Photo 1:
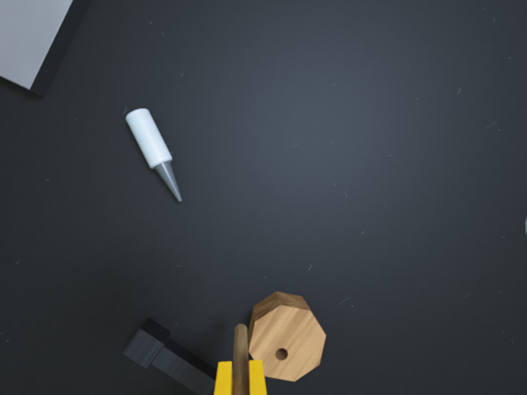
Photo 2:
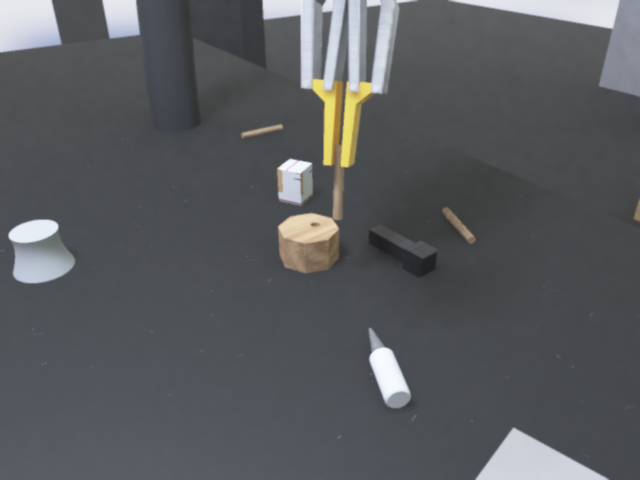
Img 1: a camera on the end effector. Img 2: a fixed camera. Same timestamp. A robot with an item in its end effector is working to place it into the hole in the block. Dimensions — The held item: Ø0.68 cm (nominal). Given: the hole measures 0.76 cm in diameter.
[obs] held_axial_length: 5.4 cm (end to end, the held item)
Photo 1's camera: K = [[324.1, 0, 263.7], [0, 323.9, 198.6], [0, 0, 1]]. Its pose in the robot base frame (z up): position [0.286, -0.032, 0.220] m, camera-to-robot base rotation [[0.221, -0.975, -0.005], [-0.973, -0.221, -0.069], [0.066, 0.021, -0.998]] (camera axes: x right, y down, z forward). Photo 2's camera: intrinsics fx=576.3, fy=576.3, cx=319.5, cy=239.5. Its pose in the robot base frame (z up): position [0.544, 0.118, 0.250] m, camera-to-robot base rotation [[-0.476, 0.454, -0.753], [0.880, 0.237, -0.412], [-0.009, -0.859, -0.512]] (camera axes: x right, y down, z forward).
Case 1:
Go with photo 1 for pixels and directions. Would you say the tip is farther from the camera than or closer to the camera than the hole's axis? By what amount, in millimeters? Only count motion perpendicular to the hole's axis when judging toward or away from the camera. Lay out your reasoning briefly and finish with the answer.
Photo 1: tip at [240, 329], hole at [281, 354]
Photo 2: tip at [337, 218], hole at [315, 224]
Let g be the gap along the axis, d the offset away from photo 1's camera, and s the offset to the right in photo 1
s ≈ -21.0 mm
In photo 1 it looks -16.5 mm out along the axis: 0.46 g + 0.88 d + 0.09 s = -16.5
In photo 2 it looks 4.1 mm out along the axis: 0.87 g + 0.48 d + 0.08 s = 4.1
Solving: g = 22.2 mm, d = -28.2 mm
Answer: Closer, 28.2 mm

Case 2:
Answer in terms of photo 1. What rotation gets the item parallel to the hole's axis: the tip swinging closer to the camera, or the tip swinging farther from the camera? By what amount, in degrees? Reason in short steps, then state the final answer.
If it were straight, the item would be seen about 23° from end-on
It's seen about 29° from end-on
Its rear end leans 29 - 23 = 6° farther from the camera, so its tip points closer to the camera
Answer: Farther, 6°
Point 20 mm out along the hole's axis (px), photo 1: [286, 372]
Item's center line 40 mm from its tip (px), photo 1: [240, 380]
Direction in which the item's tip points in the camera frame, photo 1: [-0.07, -0.12, 0.99]
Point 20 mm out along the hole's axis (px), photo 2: [314, 201]
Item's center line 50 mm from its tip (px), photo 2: [339, 151]
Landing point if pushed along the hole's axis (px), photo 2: [337, 244]
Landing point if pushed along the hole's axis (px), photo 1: [241, 314]

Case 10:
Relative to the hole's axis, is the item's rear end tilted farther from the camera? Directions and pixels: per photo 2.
Yes

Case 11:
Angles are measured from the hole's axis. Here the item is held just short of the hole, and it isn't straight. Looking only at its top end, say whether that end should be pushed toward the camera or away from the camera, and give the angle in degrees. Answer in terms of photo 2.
Toward the camera, 6°
